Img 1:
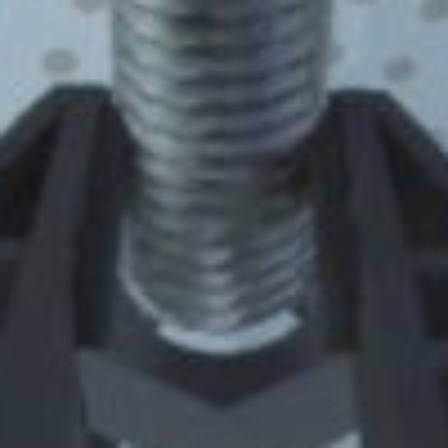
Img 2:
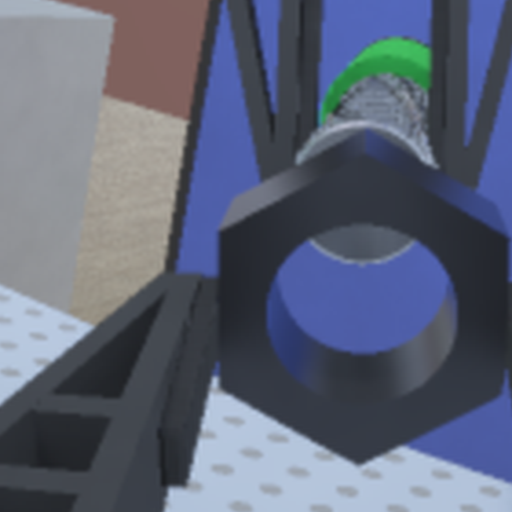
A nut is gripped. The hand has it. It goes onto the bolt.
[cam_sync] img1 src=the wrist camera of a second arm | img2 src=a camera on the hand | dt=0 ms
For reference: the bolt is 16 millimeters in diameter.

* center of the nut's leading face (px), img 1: [225, 276]
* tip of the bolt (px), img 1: [216, 268]
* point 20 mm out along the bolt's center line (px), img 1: [213, 412]
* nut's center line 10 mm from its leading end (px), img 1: [229, 342]
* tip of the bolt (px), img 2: [361, 194]
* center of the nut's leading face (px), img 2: [363, 273]
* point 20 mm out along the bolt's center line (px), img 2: [348, 234]
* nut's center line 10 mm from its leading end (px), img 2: [362, 304]
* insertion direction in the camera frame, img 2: [0.06, 0.01, 1.00]
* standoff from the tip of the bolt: 8 mm
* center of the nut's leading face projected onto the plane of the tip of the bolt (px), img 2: [367, 255]
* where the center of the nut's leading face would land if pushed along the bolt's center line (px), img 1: [226, 212]
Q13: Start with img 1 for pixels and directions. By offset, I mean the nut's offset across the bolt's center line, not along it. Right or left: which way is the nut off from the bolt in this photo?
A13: It's off to the right.
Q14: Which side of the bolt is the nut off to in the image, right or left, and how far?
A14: Right, 1 mm
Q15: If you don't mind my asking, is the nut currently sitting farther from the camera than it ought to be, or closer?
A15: farther
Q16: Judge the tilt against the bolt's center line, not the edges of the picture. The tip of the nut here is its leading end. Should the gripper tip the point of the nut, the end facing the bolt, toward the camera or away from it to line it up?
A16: Away from it
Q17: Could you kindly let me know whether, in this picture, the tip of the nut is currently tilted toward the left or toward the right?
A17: The tip is tilted toward the left.
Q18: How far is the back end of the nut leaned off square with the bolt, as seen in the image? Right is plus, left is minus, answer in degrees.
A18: 3.1°
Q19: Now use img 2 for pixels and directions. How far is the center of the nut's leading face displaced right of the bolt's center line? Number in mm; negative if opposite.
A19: 1
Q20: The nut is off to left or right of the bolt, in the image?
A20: Right
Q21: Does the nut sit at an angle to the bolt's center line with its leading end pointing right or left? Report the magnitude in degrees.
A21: left, 3.0°
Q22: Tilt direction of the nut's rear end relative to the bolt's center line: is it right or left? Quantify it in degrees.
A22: right, 3.0°
